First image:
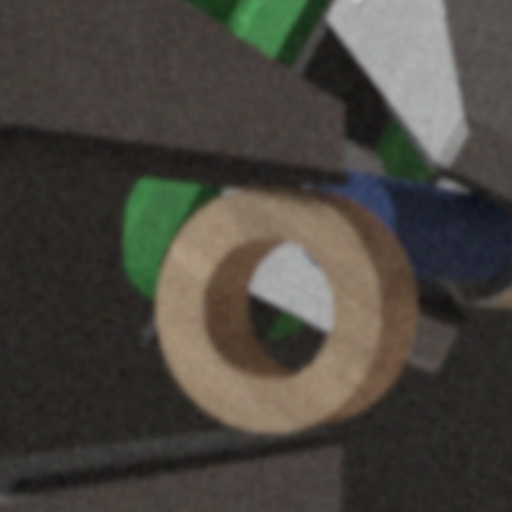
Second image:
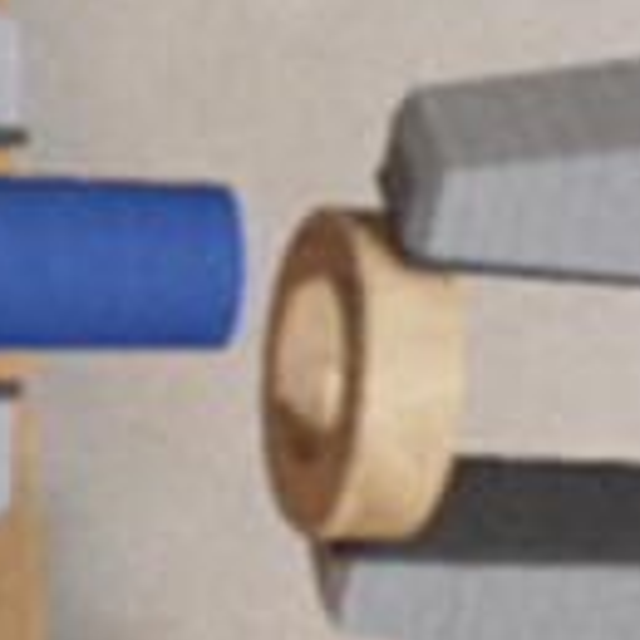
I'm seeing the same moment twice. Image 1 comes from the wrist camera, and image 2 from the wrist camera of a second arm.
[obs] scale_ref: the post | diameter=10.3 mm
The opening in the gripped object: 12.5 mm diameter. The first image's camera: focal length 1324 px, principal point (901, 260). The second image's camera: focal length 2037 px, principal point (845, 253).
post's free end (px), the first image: (344, 222)
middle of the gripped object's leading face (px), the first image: (310, 306)
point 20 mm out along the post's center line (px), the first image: (208, 206)
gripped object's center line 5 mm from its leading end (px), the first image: (275, 309)
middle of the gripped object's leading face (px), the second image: (308, 369)
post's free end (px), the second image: (222, 266)
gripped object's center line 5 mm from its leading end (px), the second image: (383, 372)
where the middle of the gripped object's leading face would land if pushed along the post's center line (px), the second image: (199, 370)
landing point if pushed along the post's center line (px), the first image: (351, 306)

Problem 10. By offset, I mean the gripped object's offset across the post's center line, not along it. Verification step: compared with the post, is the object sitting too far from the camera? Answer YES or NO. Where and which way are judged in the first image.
NO

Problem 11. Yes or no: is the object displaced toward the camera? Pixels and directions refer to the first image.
Yes

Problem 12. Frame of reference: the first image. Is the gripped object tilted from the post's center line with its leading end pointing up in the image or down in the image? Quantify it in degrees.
up, 3°
